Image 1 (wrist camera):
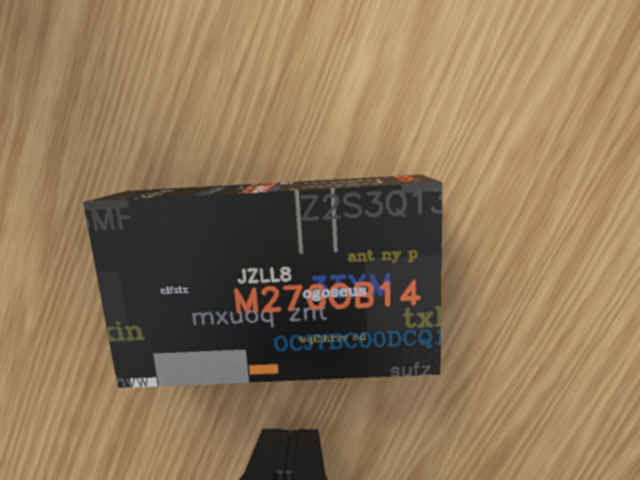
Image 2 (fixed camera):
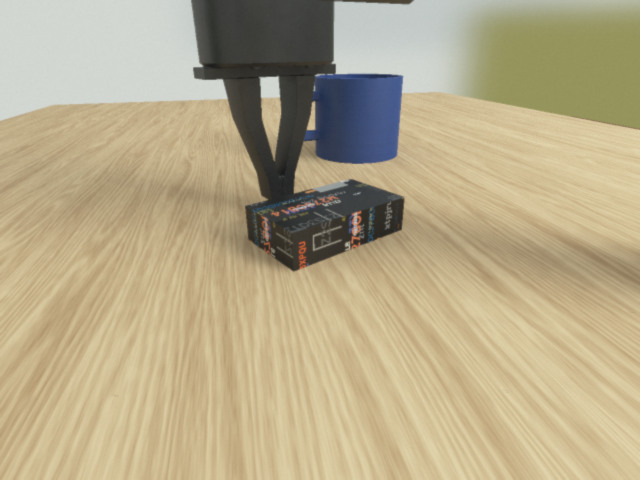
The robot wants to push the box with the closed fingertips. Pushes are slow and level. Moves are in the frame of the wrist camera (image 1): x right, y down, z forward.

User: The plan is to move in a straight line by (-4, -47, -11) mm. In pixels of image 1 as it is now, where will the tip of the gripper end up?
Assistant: (273, 294)

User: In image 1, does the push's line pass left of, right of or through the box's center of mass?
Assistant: Through it

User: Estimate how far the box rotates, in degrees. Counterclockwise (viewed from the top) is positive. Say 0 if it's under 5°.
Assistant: 0

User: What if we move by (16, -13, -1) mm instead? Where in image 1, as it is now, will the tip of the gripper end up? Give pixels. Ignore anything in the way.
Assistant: (344, 408)

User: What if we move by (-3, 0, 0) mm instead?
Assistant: (281, 453)
